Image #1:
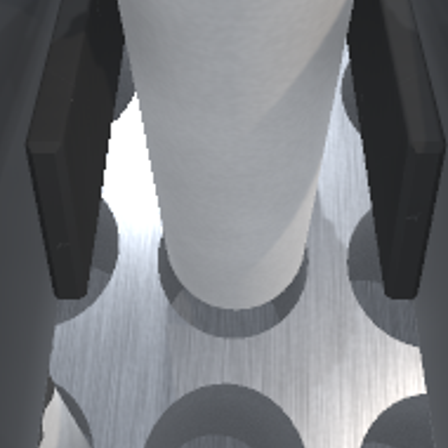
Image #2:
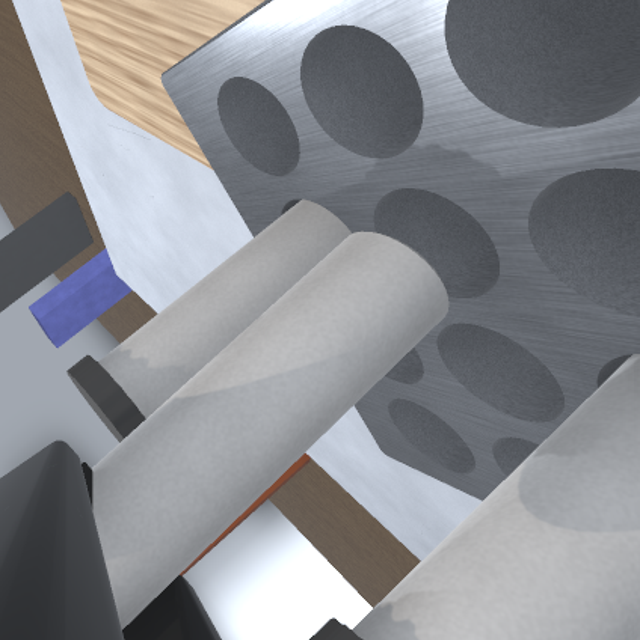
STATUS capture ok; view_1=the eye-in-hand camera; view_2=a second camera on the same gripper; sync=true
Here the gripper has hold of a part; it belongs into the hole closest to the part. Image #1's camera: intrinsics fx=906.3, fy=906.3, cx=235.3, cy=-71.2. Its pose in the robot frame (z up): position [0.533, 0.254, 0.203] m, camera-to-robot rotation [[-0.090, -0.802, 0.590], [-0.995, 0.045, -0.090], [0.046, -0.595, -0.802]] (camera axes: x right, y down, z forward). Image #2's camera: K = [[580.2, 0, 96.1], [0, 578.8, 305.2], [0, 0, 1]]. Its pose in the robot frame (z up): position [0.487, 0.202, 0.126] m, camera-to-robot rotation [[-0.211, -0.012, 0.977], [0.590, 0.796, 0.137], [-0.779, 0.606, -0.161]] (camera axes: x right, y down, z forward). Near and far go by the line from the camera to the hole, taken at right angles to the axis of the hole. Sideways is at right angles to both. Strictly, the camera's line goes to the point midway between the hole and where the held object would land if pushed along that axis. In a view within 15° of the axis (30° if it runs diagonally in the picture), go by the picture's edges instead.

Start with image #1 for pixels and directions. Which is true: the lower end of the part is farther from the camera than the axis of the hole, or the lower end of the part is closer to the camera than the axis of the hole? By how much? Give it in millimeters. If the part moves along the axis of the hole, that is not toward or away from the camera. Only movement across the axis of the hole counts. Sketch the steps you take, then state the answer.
Image #1: tip at (235, 238), hole at (233, 257)
Image #2: tip at (395, 274), hole at (431, 244)
Let g be the gap along the axis, d the offset away from image #1's camera, and s the offset to the right in image #1
s ≈ 0.0 mm
In image #1 it looks 2.8 mm out along the axis: 0.29 g + 0.96 d = 2.8
In image #2 it looks 7.5 mm out along the axis: 0.81 g + 0.46 d - 0.36 s = 7.5
Solving: g = 9.2 mm, d = 0.1 mm
Answer: Farther, 0.1 mm
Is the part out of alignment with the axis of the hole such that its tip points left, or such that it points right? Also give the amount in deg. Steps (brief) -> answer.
Tip at (235, 238)
50 mm back along its center line: (235, 89)
If it were straight, that would be at (256, 89)
The difference has a component of 20.9 px left
At about 9.27 px/mm, that's 20.9 / 9.27 = 2.3 mm
Its back end leans asin(2.3 / 50) = 3° that way, so its tip points right
Answer: Right, 3°
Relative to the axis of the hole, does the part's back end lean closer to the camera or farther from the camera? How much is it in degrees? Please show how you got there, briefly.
Tip at (235, 238)
50 mm back along its center line: (235, 89)
If it were straight, that would be at (256, 89)
The difference has a component of 2.9 px closer to the camera
At about 8.4 px/mm, that's 2.9 / 8.4 = 0.3 mm
Its back end leans asin(0.3 / 50) = 0° that way
Answer: 0°
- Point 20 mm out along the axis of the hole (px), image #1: (239, 215)
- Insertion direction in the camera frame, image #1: [-0.05, 0.60, 0.80]
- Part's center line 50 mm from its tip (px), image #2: (190, 466)
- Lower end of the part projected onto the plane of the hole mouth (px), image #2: (430, 244)
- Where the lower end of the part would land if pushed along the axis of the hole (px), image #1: (233, 256)
